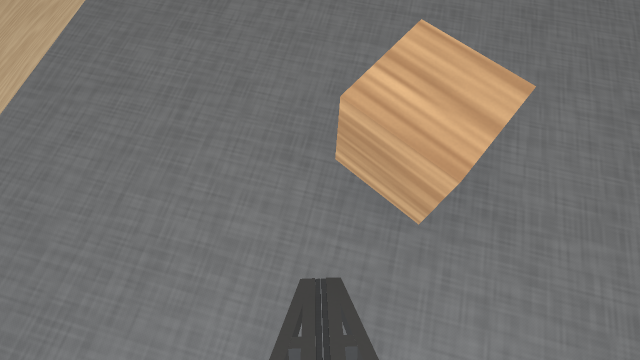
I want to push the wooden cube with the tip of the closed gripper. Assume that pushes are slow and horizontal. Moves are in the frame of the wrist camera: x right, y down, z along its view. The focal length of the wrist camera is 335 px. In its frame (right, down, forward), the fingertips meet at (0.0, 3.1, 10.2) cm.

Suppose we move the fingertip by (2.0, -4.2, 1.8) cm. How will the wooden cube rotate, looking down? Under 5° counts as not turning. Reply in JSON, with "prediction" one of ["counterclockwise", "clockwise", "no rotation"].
{"prediction": "clockwise"}

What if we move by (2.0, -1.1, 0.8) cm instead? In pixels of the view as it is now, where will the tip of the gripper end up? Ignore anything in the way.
(380, 240)

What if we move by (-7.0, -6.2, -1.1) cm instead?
(62, 66)

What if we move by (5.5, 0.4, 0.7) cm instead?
(490, 288)
